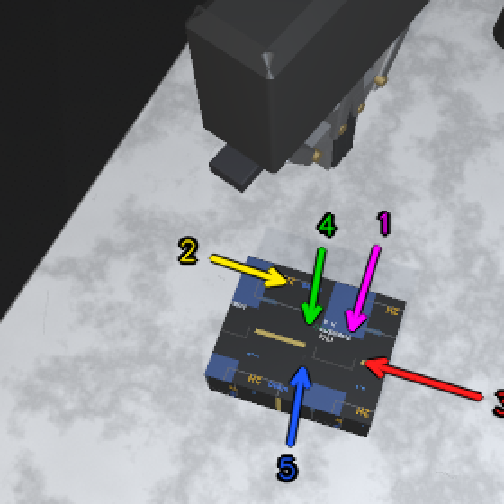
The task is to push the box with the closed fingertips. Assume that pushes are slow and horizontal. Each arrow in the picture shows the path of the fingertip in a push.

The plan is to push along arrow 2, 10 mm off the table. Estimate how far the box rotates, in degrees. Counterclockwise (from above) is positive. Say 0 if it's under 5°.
-19
